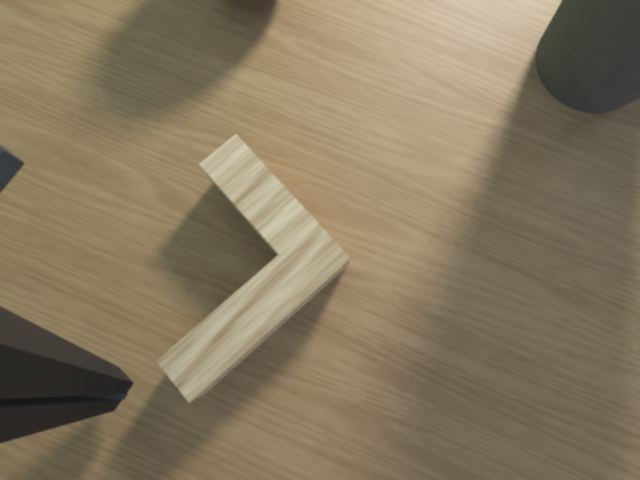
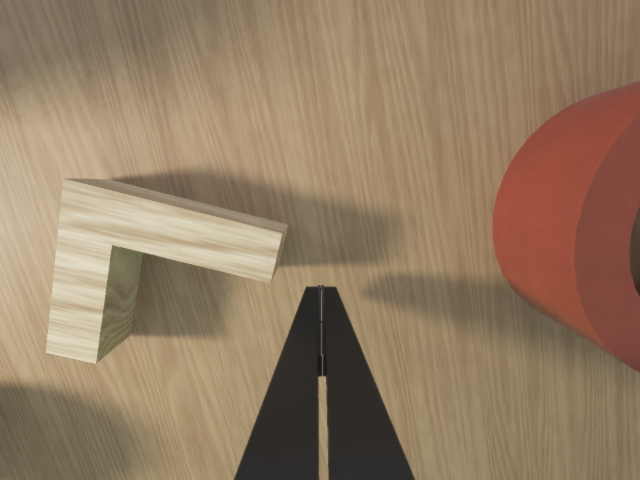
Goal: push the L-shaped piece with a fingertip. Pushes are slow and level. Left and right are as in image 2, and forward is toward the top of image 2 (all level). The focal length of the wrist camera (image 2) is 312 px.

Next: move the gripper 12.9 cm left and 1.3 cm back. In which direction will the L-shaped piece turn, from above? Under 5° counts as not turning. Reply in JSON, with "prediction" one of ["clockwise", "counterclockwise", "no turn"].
{"prediction": "clockwise"}

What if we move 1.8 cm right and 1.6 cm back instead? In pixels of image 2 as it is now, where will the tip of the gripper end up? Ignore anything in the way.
[361, 327]

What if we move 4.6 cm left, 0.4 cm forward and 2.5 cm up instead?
[195, 307]

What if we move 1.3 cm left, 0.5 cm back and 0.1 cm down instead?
[291, 303]

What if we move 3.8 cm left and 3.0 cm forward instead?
[230, 228]

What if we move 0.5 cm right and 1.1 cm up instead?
[332, 304]

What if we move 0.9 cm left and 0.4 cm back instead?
[299, 302]
